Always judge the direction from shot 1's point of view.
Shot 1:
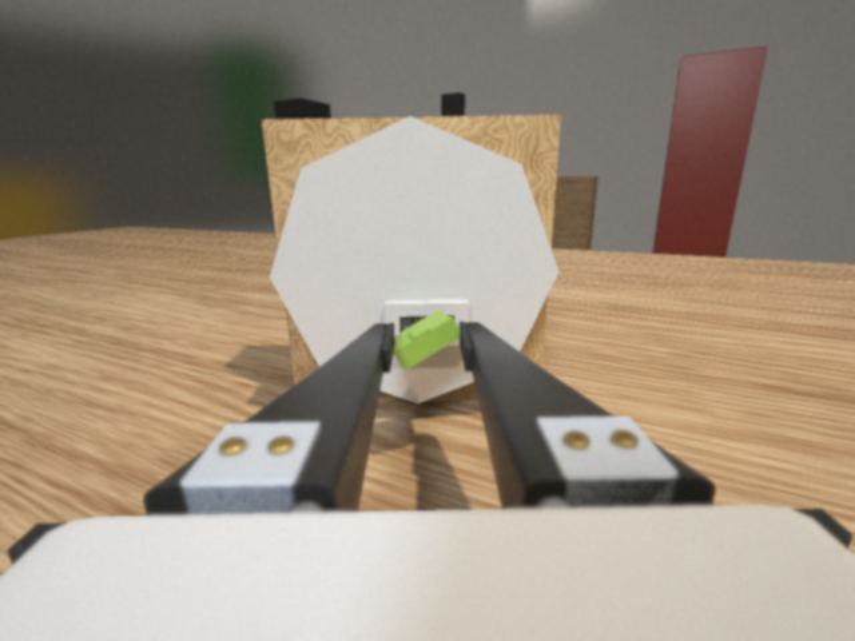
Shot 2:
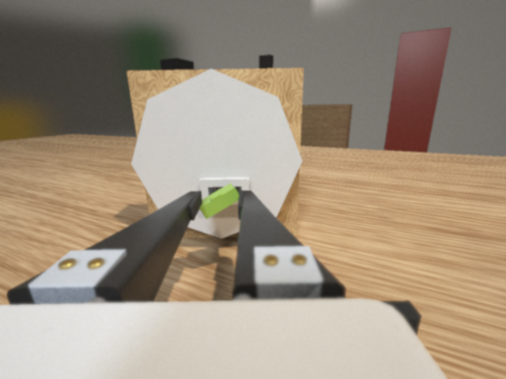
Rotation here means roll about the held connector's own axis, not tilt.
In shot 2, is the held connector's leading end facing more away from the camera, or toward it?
away
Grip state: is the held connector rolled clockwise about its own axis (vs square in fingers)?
no
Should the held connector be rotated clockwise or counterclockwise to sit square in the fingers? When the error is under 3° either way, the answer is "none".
clockwise
